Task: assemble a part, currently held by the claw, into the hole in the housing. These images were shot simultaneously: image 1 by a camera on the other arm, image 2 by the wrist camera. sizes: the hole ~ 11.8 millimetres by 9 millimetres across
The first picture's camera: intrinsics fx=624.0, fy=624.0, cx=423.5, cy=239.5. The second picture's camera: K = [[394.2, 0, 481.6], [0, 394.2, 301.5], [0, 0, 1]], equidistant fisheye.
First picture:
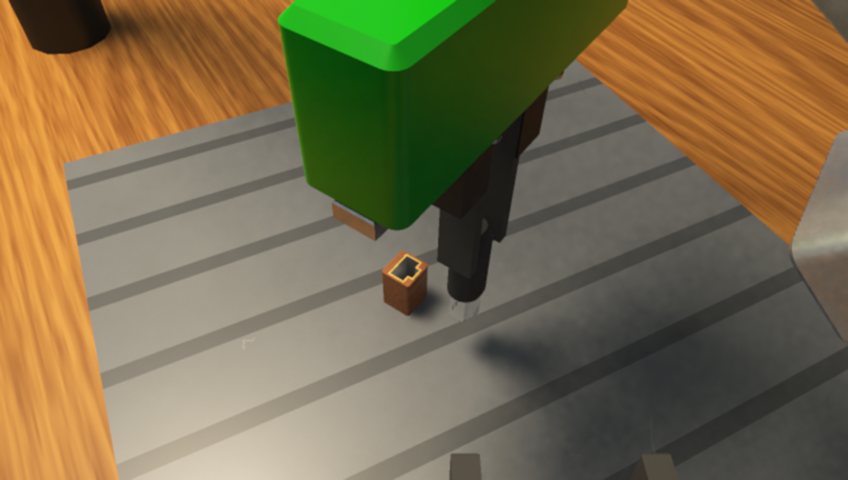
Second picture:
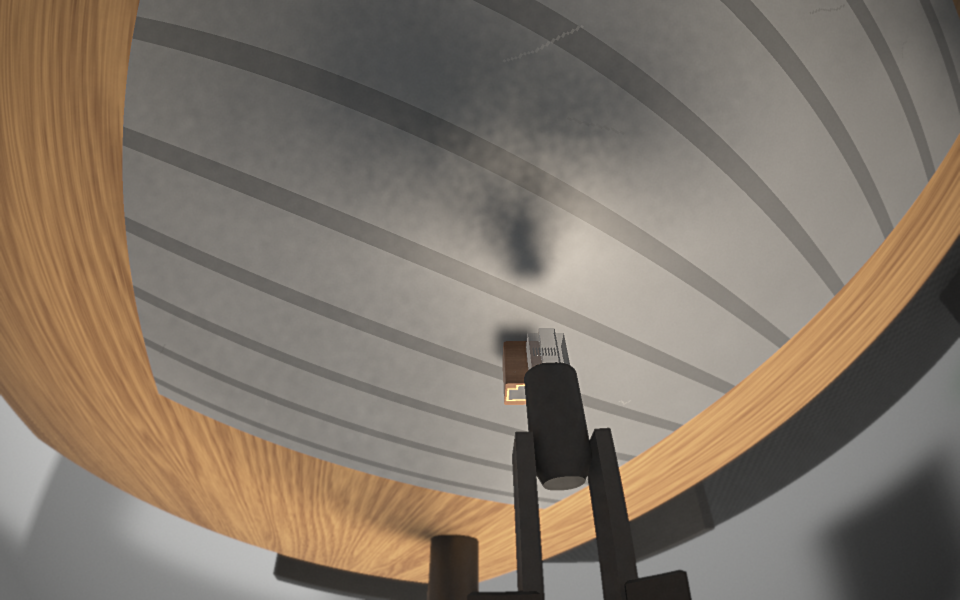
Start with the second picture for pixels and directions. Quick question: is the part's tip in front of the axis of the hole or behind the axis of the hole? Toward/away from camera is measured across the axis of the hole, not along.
in front
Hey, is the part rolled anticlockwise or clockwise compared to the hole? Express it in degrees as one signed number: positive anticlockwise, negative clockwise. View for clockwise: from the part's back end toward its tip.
0
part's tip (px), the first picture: (463, 309)
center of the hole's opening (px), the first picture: (405, 268)
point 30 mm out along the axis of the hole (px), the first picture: (404, 219)
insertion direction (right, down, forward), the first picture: [-0.02, 0.66, 0.75]
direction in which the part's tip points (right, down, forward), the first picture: [-0.02, 0.66, 0.75]
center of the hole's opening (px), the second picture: (524, 394)
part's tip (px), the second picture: (544, 339)
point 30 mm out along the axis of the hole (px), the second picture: (529, 464)
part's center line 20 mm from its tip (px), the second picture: (552, 389)
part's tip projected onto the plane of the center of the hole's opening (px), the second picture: (544, 336)
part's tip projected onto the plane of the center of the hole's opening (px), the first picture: (463, 311)
